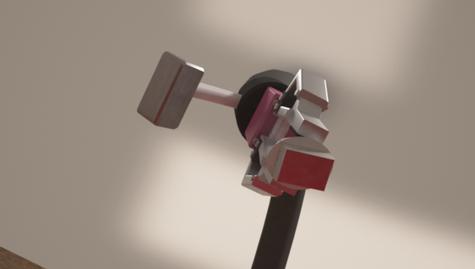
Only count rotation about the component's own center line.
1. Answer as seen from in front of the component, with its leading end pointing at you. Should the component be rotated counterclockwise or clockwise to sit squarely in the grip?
clockwise
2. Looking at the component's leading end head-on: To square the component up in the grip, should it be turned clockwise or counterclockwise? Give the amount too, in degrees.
12° clockwise
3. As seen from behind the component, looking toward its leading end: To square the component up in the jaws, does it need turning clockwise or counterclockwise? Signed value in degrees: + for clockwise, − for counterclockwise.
-12
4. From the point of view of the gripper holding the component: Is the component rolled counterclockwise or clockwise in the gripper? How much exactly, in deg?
12° clockwise
